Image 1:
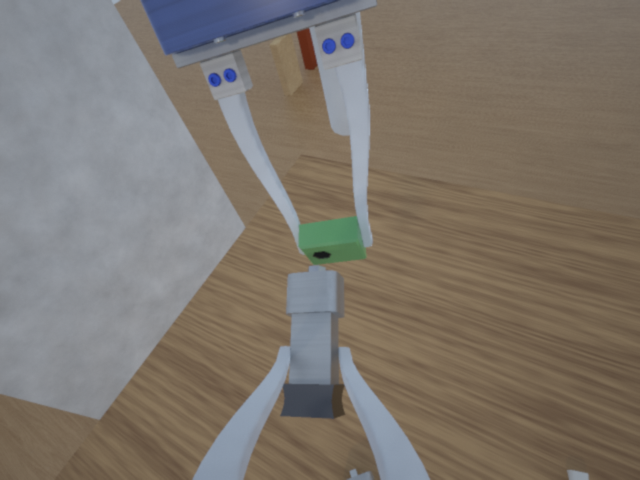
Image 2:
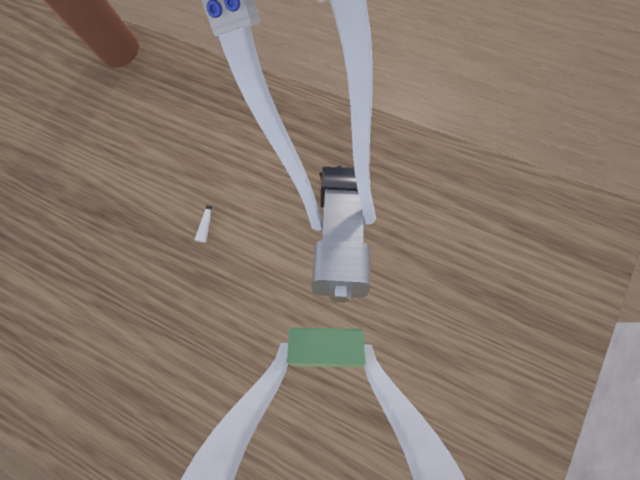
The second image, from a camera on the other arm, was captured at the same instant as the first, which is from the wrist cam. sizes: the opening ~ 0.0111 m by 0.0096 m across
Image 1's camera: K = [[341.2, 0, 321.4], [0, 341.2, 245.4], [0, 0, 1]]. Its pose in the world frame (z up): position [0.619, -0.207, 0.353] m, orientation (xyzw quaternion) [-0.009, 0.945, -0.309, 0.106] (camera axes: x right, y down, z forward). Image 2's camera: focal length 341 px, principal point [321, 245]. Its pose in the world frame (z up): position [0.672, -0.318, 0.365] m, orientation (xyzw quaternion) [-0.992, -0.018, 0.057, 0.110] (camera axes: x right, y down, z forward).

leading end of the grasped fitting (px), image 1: [316, 268]
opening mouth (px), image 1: [321, 255]
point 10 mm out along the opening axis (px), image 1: [321, 270]
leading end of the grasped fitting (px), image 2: [340, 299]
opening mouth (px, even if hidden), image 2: [340, 331]
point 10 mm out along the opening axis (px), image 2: [340, 312]
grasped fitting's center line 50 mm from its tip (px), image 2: [343, 213]
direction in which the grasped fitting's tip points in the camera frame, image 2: [-0.06, 0.89, -0.46]
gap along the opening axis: 1.3 cm
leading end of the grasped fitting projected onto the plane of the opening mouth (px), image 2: [340, 327]
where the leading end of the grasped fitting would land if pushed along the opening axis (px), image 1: [316, 246]

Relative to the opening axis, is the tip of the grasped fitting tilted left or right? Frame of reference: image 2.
left

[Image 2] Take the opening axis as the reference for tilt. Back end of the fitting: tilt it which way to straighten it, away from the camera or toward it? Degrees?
Toward the camera, 5.2°

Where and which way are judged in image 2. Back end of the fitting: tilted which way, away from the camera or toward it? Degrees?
Away from the camera, 5.2°

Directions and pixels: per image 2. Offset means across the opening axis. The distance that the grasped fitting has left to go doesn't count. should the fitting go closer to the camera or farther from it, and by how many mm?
farther from the camera, 12 mm
